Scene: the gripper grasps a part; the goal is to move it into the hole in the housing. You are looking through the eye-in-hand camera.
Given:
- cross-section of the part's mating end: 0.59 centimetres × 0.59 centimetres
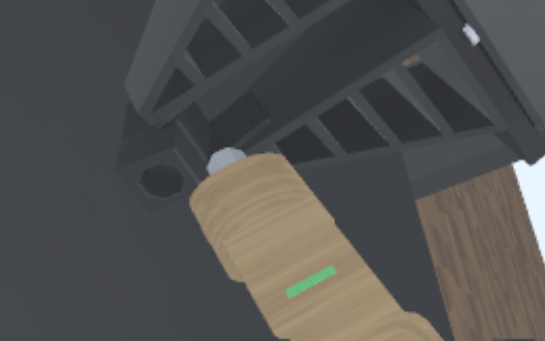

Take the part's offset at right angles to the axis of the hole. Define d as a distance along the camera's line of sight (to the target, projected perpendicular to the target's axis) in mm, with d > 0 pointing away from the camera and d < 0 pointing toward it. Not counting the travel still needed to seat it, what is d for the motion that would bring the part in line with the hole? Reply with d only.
12
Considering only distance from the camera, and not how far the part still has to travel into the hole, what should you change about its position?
Move it farther from the camera
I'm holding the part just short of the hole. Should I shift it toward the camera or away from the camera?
I should shift it away from the camera.
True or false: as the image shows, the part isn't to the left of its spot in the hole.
True
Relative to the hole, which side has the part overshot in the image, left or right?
Right
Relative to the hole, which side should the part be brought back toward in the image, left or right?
Left
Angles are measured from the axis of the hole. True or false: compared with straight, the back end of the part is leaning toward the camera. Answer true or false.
true
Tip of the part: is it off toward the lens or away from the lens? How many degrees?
Away from the lens, 11°
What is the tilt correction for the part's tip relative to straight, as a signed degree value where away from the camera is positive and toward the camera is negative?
-11°
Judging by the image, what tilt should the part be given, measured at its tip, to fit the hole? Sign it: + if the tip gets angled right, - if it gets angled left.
15°
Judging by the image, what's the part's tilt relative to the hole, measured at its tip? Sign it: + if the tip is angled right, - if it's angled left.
-15°
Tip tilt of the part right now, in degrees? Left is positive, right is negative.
+15°
